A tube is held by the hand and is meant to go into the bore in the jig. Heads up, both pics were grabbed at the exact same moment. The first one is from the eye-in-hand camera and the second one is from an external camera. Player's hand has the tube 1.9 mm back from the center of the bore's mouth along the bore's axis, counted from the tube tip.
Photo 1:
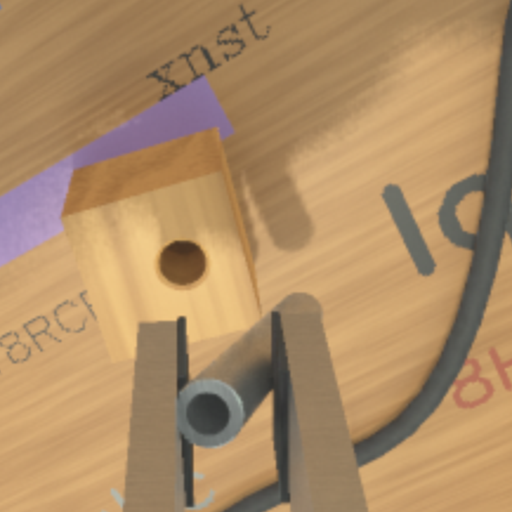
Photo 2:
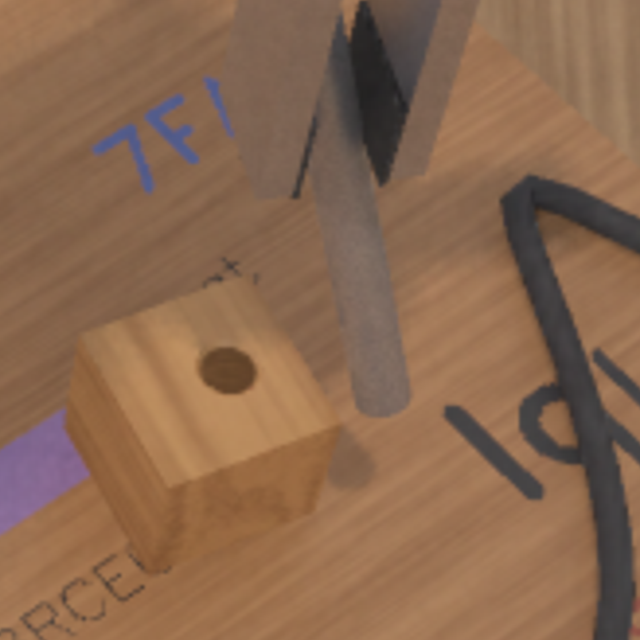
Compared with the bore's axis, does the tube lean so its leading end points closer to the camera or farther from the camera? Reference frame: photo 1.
farther

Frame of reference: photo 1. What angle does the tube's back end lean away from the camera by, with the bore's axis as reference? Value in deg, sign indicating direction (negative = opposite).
-18.0

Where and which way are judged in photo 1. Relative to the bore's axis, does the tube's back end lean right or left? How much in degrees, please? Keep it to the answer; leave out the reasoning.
11.8° left

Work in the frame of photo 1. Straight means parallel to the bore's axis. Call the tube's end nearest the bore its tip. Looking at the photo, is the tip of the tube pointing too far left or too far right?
It's pointing too far right.

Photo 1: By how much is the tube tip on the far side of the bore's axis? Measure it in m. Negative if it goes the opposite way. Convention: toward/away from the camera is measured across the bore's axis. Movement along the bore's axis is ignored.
+0.0136

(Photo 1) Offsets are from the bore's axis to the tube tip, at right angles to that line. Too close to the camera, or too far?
Too far.
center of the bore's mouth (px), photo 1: (182, 264)
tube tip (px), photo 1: (299, 315)
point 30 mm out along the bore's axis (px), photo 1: (182, 329)
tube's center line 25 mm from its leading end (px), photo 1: (280, 335)
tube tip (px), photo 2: (383, 397)
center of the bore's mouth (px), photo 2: (228, 367)
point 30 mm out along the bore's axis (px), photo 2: (253, 267)
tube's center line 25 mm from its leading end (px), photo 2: (362, 291)
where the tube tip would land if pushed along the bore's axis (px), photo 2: (381, 404)
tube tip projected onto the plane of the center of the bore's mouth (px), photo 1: (298, 311)
